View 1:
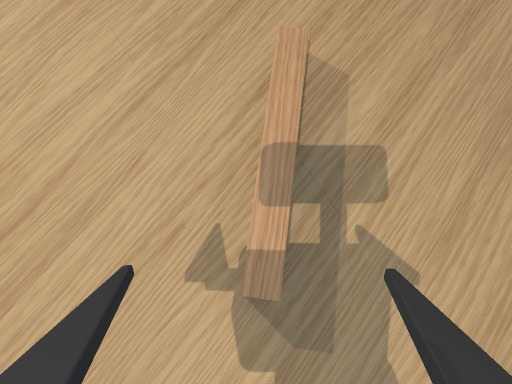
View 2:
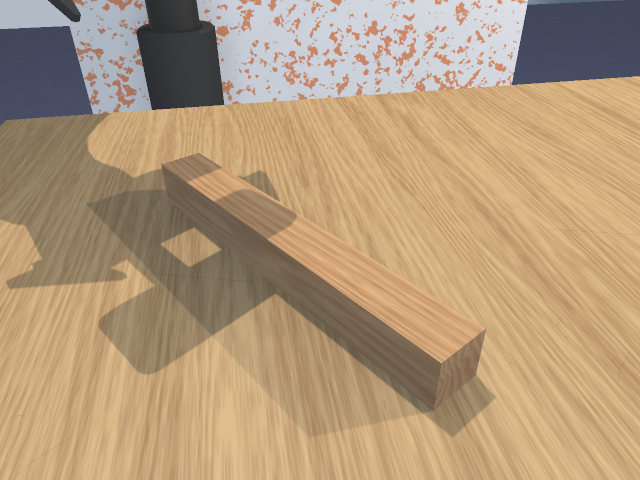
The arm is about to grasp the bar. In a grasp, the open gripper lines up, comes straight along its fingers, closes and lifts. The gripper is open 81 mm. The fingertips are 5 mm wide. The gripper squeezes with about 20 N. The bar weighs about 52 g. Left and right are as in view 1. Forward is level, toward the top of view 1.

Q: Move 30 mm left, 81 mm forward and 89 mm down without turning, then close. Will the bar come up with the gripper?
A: No

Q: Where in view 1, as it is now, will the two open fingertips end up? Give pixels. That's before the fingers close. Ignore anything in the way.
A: (152, 149) and (273, 150)

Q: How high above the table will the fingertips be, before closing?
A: 9 mm
